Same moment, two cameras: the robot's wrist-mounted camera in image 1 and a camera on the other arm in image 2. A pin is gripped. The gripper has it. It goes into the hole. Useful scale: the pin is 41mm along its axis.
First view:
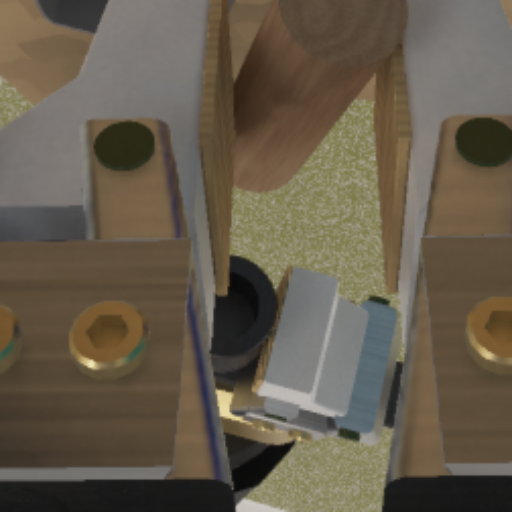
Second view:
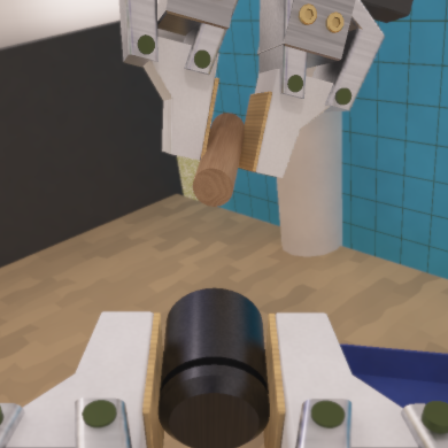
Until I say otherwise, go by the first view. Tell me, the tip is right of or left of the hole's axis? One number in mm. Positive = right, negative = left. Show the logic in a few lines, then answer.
Tip at x=257, y=146, hole at x=226, y=305
Gap along the axis ≈ 67.8 mm
Pushed straight in, it lands at x=234, y=262
Its miss has a component of 7.0 px right
Scale that way ≈ 5.71 px/mm
Offset = 7.0 / 5.71 = 1.2 mm
Answer: 1.2

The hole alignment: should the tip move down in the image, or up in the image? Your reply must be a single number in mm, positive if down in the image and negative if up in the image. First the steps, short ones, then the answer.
Tip at x=257, y=146, hole at x=226, y=305
Gap along the axis ≈ 67.8 mm
Pushed straight in, it lands at x=234, y=262
Its miss has a component of 42.6 px up in the image
Scale that way ≈ 5.73 px/mm
Offset = 42.6 / 5.73 = 7.4 mm
Answer: 7.4

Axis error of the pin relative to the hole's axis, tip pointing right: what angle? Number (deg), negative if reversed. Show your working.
Tip at x=257, y=146
30 mm back along its center line: x=314, y=52
If it were straight, that would be at x=276, y=48
The difference has a component of 38.1 px right
At about 10.74 px/mm, that's 38.1 / 10.74 = 3.5 mm
Its tail end leans asin(3.5 / 30) = 7° that way, so its tip points left
Answer: -7
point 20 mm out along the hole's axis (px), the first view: x=230, y=284
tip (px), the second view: x=212, y=187
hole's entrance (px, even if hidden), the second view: x=214, y=325
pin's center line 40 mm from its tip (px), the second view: x=227, y=131
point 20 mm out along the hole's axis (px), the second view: x=214, y=264
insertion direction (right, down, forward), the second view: [0.02, 0.69, -0.72]
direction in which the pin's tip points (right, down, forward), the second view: [-0.10, 0.67, -0.73]
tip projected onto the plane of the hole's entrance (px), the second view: x=211, y=355
